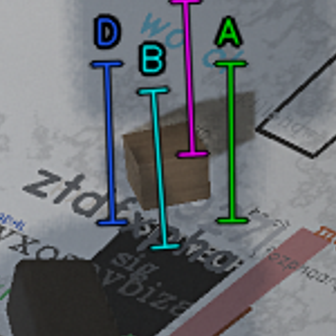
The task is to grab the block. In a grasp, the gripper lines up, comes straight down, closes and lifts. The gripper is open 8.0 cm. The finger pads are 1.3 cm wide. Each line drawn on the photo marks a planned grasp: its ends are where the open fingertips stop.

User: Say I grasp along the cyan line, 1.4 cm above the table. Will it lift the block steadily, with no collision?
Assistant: Yes
